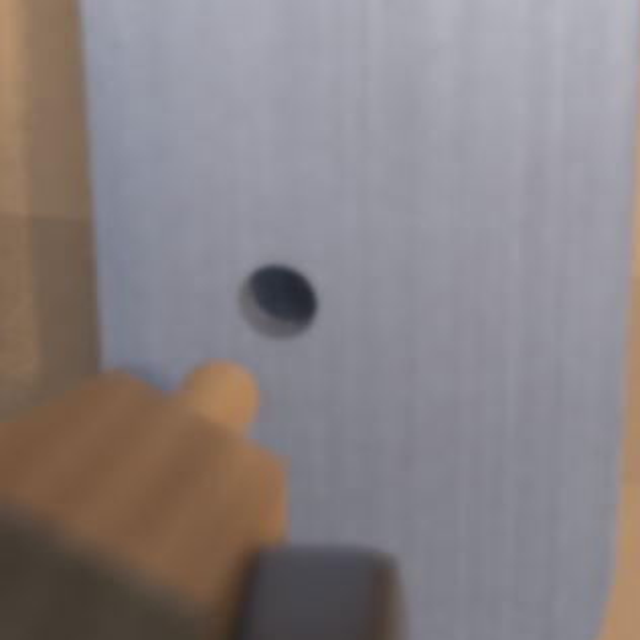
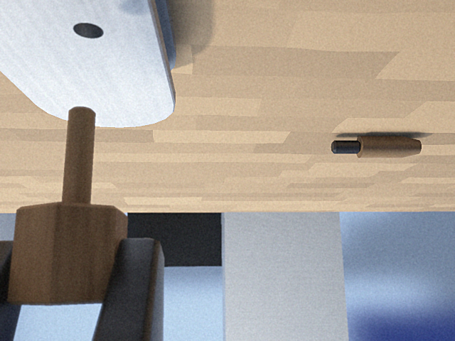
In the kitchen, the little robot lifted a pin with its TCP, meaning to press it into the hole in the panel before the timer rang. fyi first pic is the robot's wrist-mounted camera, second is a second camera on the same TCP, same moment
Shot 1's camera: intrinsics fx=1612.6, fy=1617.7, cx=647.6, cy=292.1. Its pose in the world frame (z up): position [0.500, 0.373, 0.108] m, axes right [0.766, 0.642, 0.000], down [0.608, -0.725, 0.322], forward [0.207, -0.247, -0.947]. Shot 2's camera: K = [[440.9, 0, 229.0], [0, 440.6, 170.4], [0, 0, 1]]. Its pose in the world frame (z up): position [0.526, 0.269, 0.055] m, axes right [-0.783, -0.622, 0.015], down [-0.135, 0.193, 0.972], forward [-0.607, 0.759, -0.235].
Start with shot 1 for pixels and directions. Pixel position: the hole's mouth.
[278, 302]
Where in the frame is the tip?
[221, 393]
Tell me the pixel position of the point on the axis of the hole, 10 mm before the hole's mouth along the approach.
[238, 362]
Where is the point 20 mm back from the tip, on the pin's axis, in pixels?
[97, 581]
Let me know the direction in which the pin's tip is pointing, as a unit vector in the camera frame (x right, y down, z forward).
[0.00, -0.32, 0.95]
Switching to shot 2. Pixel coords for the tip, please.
[82, 109]
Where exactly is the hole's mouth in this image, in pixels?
[88, 30]
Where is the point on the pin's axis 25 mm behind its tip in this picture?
[71, 275]
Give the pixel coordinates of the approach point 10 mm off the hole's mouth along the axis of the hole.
[84, 87]
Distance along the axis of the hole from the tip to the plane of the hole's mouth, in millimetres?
13.8 mm
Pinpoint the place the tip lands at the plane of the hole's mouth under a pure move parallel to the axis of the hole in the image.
[87, 30]
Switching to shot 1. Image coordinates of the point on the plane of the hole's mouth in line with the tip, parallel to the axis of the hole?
[278, 306]
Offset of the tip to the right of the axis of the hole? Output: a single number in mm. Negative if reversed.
0.0
